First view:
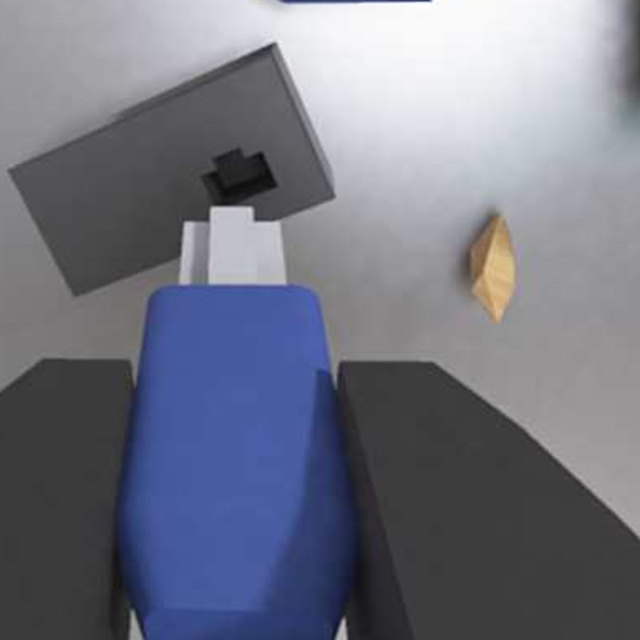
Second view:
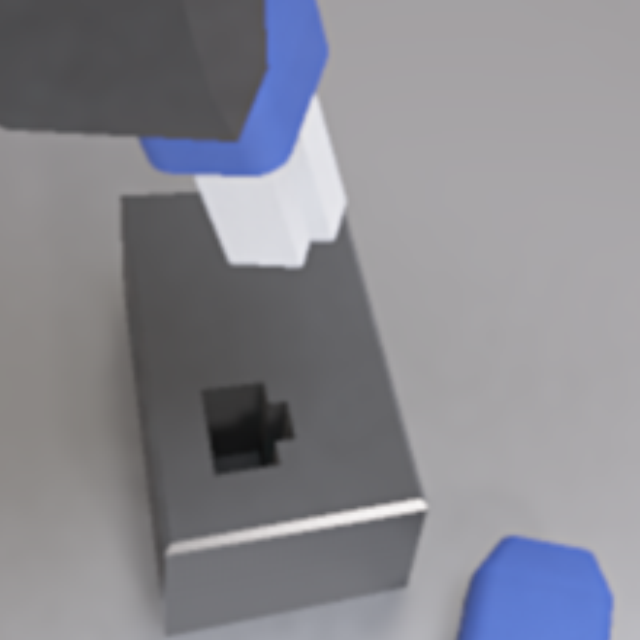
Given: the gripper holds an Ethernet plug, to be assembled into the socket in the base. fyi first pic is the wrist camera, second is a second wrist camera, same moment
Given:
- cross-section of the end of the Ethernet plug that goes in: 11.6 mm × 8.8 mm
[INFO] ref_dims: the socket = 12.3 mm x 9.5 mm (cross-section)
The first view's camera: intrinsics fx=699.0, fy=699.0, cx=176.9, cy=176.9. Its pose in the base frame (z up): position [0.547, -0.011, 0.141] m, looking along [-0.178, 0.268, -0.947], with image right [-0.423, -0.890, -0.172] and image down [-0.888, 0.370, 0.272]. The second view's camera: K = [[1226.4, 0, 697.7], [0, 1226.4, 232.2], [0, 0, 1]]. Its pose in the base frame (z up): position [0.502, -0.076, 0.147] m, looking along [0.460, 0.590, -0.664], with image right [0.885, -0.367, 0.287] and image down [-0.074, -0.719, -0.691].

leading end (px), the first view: (232, 242)
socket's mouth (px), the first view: (239, 181)
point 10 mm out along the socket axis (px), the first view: (233, 198)
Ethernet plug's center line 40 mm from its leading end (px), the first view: (236, 550)
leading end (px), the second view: (282, 219)
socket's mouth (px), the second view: (240, 427)
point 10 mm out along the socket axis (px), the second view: (243, 375)
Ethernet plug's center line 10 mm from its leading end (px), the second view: (257, 145)
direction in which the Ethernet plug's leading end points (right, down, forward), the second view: [-0.03, 0.65, 0.76]
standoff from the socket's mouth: 38.6 mm
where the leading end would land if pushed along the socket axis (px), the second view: (262, 450)
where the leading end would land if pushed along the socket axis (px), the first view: (253, 164)

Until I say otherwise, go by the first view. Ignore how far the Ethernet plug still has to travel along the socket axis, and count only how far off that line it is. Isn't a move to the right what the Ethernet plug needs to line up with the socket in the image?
No

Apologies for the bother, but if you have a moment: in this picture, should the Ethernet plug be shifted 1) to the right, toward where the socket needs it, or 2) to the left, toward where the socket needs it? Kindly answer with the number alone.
2

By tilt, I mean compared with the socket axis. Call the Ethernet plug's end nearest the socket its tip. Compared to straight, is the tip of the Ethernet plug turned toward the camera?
Yes

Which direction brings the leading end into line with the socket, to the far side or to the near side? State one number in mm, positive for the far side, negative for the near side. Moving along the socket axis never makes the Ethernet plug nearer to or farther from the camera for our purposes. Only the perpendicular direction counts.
3.8

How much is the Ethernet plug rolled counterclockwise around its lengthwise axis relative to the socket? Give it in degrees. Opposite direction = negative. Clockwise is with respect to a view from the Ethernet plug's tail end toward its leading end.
-24.3

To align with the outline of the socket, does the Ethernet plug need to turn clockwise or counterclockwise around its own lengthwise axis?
counterclockwise
